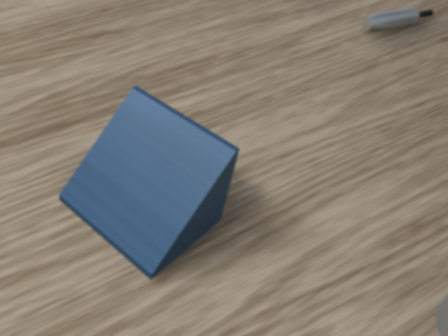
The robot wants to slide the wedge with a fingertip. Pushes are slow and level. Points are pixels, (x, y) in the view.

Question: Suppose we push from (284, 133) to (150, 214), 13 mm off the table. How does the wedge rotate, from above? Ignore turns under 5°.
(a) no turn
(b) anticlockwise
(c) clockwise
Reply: c

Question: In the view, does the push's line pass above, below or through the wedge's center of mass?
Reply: Below it

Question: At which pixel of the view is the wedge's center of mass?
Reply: (151, 179)

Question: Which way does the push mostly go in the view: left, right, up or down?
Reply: left
